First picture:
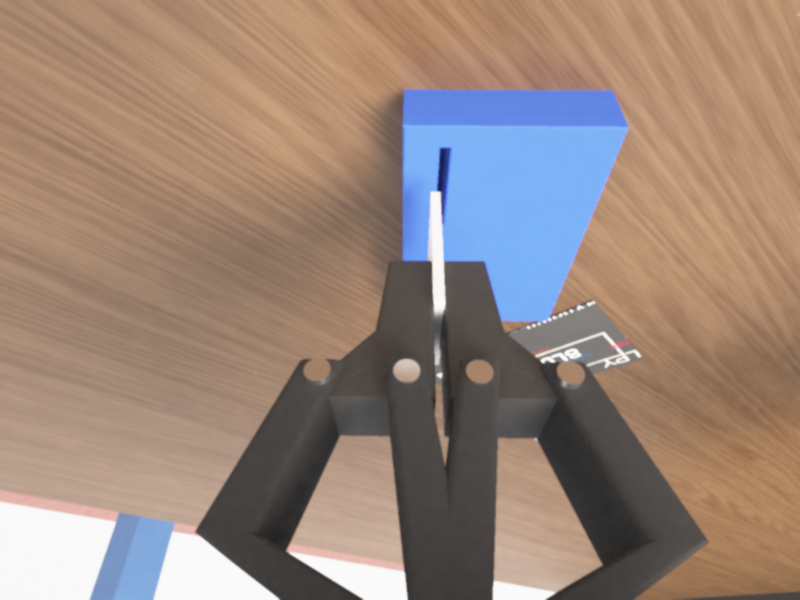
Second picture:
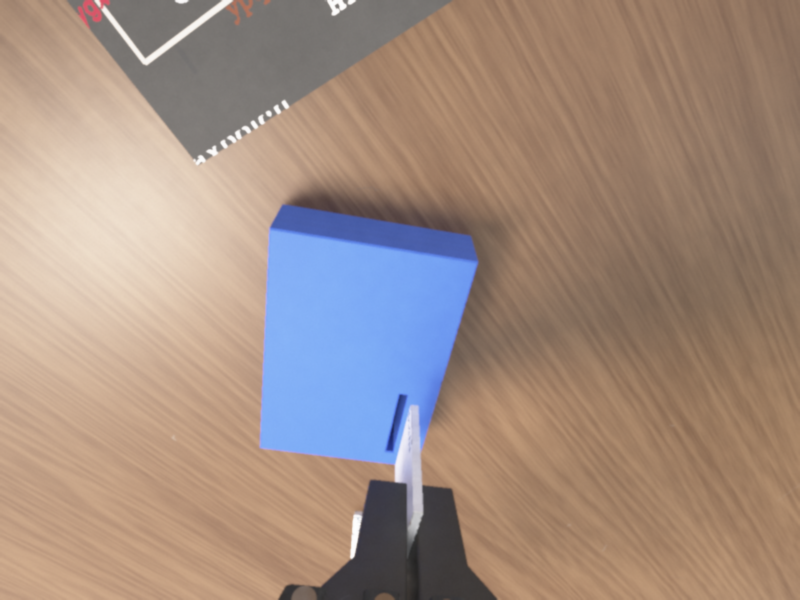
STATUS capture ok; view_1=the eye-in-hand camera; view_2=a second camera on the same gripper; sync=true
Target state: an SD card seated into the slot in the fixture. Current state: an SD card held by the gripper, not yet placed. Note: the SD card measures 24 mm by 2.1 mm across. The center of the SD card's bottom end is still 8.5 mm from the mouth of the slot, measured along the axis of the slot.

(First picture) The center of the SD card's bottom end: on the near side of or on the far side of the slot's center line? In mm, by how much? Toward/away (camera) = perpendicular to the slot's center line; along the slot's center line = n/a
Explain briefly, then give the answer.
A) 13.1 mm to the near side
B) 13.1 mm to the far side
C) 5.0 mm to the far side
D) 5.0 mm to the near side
The first picture: leading end at (433, 228), slot at (441, 189)
The second picture: leading end at (406, 435), slot at (396, 424)
Let g be the gap along the axis, d the offset away from the first picture's camera, and s the offset to the right in the first picture
s ≈ -2.5 mm
In the first picture it looks 9.3 mm out along the axis: 0.65 g + 0.76 d + 0.01 s = 9.3
In the second picture it looks 2.9 mm out along the axis: 0.73 g - 0.68 d - 0.06 s = 2.9
Solving: g = 8.5 mm, d = 5.0 mm
Answer: C
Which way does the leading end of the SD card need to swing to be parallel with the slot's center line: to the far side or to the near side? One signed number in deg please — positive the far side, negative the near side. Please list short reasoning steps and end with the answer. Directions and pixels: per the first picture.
Leading end at (433, 228)
30 mm back along its center line: (436, 329)
If it were straight, that would be at (436, 329)
The difference has a component of 0.0 px to the near side
At about 2.6 px/mm, that's 0.0 / 2.6 = 0.0 mm
Its rear end leans asin(0.0 / 30) = 0° that way
Answer: 0
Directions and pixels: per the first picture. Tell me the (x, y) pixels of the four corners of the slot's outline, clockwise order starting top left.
(439, 148), (450, 148), (443, 224), (434, 224)
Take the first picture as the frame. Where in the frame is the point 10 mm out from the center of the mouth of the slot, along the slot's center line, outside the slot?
(443, 217)
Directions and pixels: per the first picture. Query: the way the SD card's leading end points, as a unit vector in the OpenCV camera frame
[0.02, -0.80, 0.60]
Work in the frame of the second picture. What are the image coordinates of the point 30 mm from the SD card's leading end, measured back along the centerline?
(408, 536)
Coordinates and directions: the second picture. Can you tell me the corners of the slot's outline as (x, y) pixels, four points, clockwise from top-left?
(399, 394), (408, 395), (393, 452), (385, 451)
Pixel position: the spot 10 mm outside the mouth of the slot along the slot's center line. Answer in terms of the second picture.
(396, 451)
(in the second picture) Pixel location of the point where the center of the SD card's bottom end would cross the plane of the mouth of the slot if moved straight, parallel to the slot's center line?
(406, 413)
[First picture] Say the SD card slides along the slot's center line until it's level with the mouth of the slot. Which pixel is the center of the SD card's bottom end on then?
(432, 205)
